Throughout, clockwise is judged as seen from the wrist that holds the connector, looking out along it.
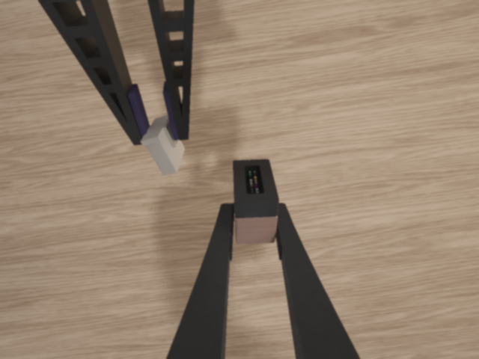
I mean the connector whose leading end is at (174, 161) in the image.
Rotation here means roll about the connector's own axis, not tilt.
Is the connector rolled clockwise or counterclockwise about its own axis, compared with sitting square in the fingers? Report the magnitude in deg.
Clockwise, 9°
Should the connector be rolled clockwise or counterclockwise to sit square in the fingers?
Counterclockwise
